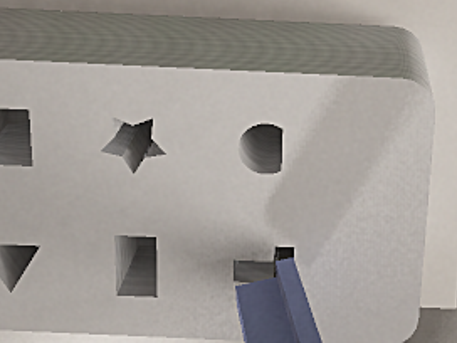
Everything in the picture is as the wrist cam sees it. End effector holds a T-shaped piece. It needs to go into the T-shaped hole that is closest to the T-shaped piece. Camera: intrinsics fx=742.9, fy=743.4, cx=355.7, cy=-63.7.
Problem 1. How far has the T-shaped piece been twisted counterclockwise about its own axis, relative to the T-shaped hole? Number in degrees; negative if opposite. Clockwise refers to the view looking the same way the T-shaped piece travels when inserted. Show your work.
Across its leading end, its midline runs from [236, 295] to [294, 282]
Matched to the T-shaped hole, that would run from [235, 294] to [294, 284]
So it's rolled about 4° counterclockwise
Answer: +4
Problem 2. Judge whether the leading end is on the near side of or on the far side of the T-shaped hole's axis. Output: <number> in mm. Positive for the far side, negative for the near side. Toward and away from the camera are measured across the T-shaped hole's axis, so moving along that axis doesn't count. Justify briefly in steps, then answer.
Leading end at [265, 289], T-shaped hole at [263, 272]
Gap along the axis ≈ 3.6 mm
Pushed straight in, it lands at [268, 271]
Its miss has a component of 1.7 px to the near side
Scale that way ≈ 6.14 px/mm
Offset = 1.7 / 6.14 = 0.3 mm
Answer: -0.3
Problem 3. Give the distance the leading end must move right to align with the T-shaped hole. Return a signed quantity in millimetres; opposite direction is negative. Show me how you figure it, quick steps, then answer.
Leading end at [265, 289], T-shaped hole at [263, 272]
Gap along the axis ≈ 3.6 mm
Pushed straight in, it lands at [268, 271]
Its miss has a component of 5.1 px right
Scale that way ≈ 7.14 px/mm
Offset = 5.1 / 7.14 = 0.7 mm
Answer: -0.7
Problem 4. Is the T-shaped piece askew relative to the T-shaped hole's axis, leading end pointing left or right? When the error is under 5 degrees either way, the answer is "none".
Left
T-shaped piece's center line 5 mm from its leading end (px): [272, 314]
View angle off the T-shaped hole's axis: 39 degrees
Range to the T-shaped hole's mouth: 11.5 cm
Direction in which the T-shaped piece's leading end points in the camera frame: [-0.29, -0.22, 0.93]
